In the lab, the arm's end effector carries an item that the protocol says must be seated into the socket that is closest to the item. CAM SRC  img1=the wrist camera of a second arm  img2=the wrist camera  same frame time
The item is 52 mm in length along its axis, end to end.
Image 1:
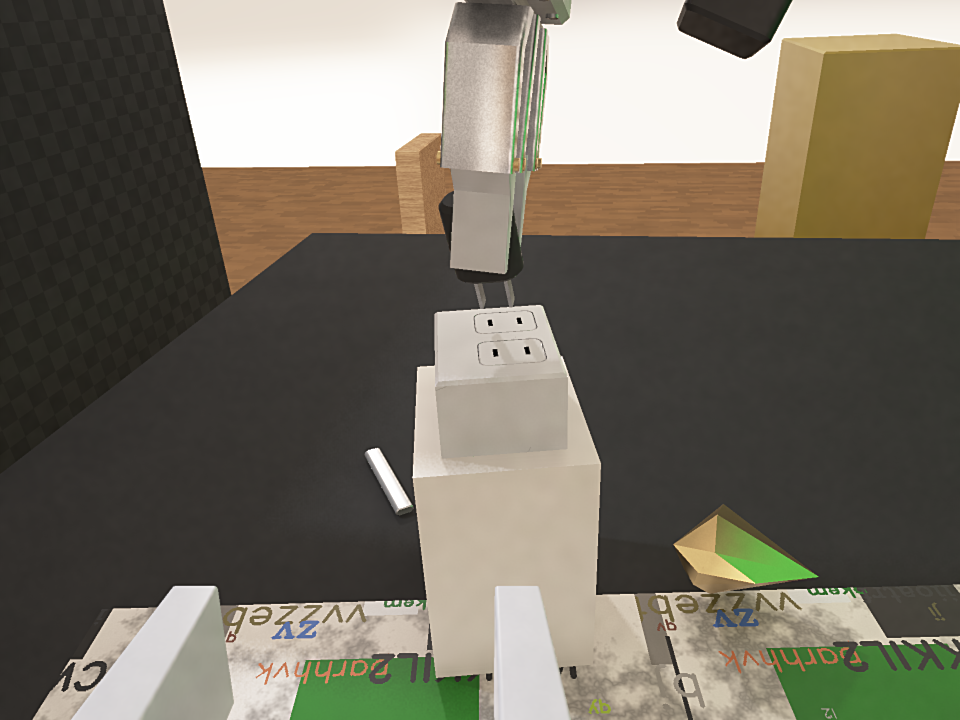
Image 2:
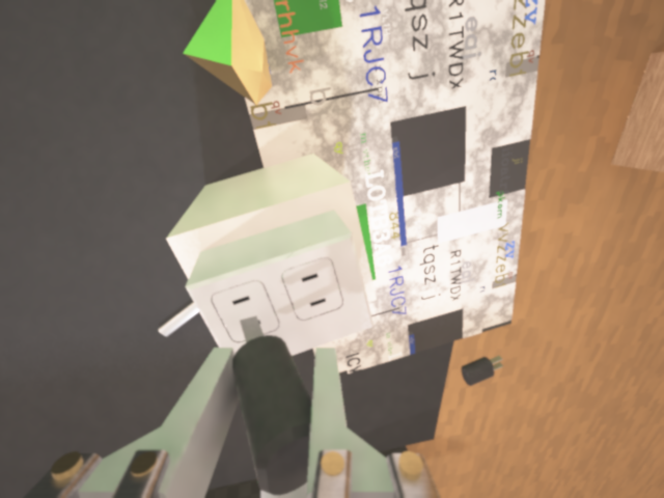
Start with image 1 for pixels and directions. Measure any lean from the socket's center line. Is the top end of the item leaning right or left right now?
Left

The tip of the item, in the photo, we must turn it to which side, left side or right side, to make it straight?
left

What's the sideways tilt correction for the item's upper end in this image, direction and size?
Right, 8.5°

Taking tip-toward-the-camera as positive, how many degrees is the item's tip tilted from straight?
-12.4 degrees

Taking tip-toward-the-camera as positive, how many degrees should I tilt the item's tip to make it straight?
12.4 degrees

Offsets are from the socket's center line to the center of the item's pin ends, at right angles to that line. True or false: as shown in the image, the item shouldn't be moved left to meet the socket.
True

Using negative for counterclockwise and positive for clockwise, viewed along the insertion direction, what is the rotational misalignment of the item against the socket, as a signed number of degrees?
+15.0°

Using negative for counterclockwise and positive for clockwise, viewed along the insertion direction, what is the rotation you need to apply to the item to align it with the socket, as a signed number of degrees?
-15.0°
